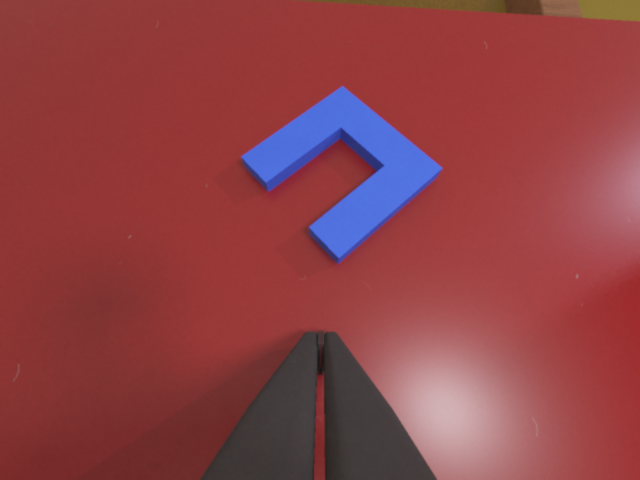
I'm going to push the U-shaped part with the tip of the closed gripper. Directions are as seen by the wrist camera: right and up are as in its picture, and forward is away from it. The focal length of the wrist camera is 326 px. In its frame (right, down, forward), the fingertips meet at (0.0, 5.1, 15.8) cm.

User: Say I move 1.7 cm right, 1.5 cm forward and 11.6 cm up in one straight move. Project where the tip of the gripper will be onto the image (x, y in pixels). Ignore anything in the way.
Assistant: (352, 115)

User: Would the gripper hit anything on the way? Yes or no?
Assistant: No

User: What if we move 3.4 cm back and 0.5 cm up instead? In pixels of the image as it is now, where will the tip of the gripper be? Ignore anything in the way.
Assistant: (320, 360)

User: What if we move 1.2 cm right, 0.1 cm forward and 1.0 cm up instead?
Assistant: (345, 324)
